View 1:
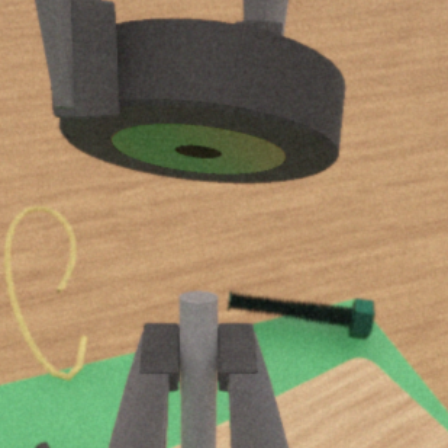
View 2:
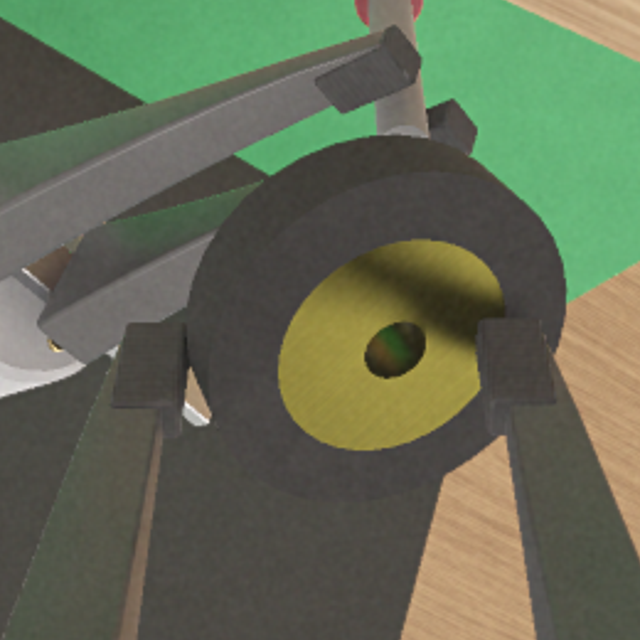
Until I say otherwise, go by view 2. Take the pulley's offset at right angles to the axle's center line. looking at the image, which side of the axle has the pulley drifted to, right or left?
left
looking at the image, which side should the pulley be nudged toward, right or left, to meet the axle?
right
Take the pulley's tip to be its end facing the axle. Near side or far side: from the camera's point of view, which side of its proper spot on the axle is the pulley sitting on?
Far side
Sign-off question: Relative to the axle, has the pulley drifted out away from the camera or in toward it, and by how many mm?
Out away from the camera, 5.8 mm
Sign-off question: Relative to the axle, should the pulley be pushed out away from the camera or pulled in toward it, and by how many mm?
In toward the camera, 5.8 mm
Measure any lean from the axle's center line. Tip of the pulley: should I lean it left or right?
Right.
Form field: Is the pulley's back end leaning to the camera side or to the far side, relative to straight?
The back end leans 6° to the camera side.
